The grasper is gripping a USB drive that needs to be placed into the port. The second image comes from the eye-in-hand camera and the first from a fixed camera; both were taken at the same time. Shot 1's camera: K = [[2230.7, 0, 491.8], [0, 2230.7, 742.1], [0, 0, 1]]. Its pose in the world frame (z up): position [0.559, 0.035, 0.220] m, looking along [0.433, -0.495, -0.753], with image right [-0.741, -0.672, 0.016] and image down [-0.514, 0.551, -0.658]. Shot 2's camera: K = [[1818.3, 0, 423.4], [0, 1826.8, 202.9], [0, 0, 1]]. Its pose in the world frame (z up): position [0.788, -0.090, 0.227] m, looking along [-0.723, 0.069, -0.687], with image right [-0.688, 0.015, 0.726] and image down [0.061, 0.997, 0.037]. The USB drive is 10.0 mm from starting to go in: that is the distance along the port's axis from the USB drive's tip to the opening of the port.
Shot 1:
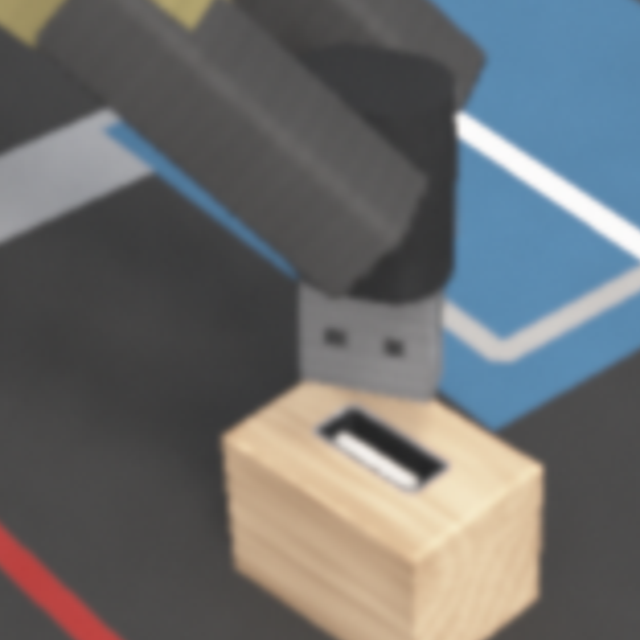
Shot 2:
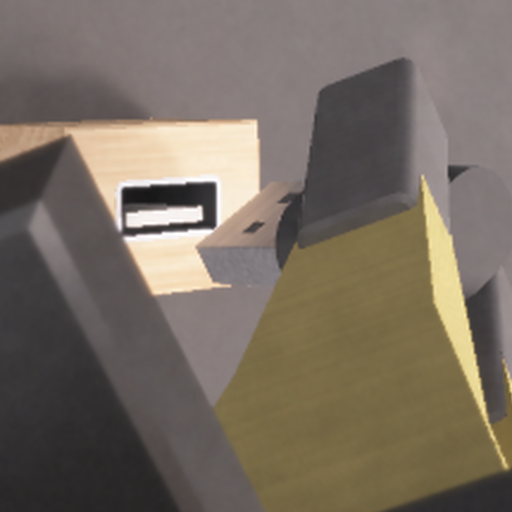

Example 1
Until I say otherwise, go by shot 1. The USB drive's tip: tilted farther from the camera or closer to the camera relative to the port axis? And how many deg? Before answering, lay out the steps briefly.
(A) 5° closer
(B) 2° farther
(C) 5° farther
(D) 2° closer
Tip at (371, 379)
20 mm back along its center line: (372, 187)
If it were straight, that would be at (365, 191)
The difference has a component of 4.2 px farther from the camera
At about 7.12 px/mm, that's 4.2 / 7.12 = 0.6 mm
Its back end leans asin(0.6 / 20) = 2° that way, so its tip points closer to the camera
=> D

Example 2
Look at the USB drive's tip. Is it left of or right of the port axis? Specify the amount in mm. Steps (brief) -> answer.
Tip at (371, 379), port at (381, 448)
Gap along the axis ≈ 10.0 mm
Pushed straight in, it lands at (374, 463)
Its miss has a component of 8.0 px left
Scale that way ≈ 10.74 px/mm
Offset = 8.0 / 10.74 = 0.7 mm
=> 0.7 mm left

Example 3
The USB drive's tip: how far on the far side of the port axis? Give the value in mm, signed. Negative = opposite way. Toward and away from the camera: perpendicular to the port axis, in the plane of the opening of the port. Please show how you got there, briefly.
Shot 1: tip at (371, 379), port at (381, 448)
Shot 2: tip at (242, 231), port at (170, 208)
Let g be the gap along the axis, d the offset away from shot 1's camera, and s the offset to the right in shot 1
s ≈ -0.7 mm
In shot 1 it looks 6.1 mm out along the axis: 0.75 g + 0.66 d = 6.1
In shot 2 it looks 7.2 mm out along the axis: 0.63 g - 0.61 d + 0.48 s = 7.2
Solving: g = 10.0 mm, d = -2.1 mm
=> -2.1

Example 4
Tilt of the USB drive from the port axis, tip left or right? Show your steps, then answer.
Tip at (371, 379)
20 mm back along its center line: (372, 187)
If it were straight, that would be at (365, 191)
The difference has a component of 6.7 px right
At about 12.08 px/mm, that's 6.7 / 12.08 = 0.6 mm
Its back end leans asin(0.6 / 20) = 2° that way, so its tip points left
=> left

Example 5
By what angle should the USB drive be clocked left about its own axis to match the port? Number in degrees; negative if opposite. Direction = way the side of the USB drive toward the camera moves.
29

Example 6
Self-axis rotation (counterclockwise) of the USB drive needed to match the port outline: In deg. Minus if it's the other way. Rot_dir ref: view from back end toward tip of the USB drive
-29
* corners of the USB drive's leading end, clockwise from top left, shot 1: (314, 353), (442, 376), (430, 406), (299, 382)
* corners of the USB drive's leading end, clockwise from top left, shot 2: (192, 246), (271, 180), (289, 218), (212, 285)
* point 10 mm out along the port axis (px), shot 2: (234, 212)
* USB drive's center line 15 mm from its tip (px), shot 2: (348, 233)
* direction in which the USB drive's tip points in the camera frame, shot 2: [-0.72, 0.00, 0.69]
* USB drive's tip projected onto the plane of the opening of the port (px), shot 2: (178, 227)
